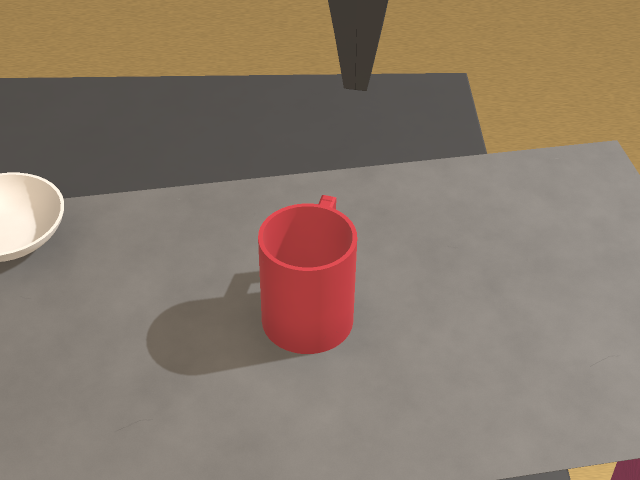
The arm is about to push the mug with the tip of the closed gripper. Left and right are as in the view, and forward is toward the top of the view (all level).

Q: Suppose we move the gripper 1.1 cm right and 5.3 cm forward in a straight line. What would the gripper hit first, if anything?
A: Nothing
